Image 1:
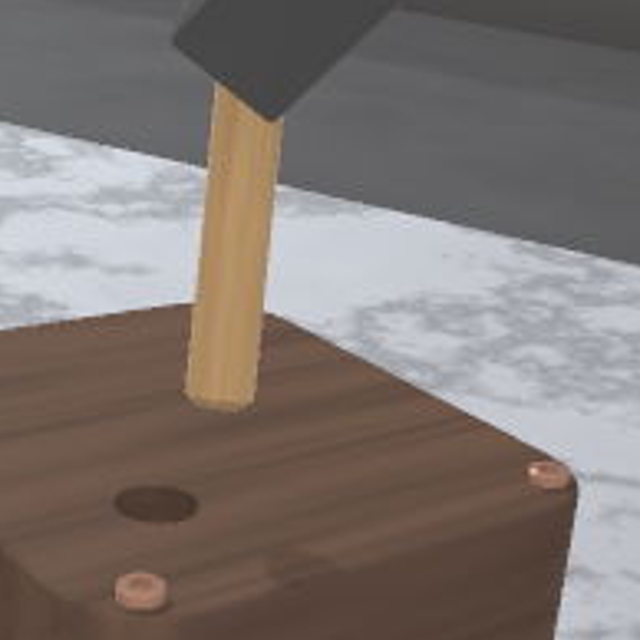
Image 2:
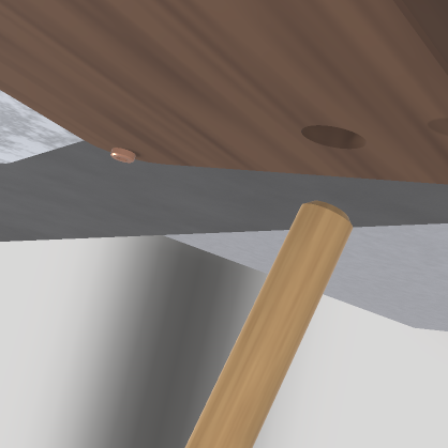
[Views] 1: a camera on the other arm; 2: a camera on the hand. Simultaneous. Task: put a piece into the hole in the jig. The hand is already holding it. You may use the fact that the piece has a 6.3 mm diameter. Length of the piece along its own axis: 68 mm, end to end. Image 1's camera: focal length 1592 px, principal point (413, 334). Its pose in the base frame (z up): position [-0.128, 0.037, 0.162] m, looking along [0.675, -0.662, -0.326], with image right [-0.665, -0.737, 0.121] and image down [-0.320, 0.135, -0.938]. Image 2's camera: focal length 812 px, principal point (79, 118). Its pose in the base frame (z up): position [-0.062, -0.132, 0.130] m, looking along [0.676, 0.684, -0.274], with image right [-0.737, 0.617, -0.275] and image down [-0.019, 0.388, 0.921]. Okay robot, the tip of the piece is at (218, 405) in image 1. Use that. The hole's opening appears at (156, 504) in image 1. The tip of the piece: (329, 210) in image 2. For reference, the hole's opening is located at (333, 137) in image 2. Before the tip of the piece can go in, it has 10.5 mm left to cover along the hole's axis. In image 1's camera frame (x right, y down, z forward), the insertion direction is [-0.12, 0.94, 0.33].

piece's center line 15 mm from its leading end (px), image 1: (235, 242)
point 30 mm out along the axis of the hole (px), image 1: (180, 193)
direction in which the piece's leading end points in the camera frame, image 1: [-0.11, 0.99, 0.11]
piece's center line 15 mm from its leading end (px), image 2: (275, 326)
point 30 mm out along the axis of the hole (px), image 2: (284, 377)
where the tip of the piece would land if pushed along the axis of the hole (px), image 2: (346, 126)
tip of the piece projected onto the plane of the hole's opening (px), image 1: (209, 509)

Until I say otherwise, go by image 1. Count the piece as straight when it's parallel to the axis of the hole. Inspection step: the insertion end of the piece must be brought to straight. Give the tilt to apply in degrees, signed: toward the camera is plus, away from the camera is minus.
-13°

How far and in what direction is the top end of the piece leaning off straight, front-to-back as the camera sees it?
13° away from the camera

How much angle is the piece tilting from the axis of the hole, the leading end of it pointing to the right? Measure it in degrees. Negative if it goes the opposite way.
-1

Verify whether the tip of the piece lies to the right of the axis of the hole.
yes

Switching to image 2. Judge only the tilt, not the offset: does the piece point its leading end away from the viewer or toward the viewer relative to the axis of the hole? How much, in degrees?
3 degrees away

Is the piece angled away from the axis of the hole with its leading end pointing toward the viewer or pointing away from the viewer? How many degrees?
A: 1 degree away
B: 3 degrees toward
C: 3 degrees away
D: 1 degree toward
C

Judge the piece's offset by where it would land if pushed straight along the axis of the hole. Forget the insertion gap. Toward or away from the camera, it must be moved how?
Away from the camera

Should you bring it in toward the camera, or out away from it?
Out away from it

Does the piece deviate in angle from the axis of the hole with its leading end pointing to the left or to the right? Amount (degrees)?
12 degrees right
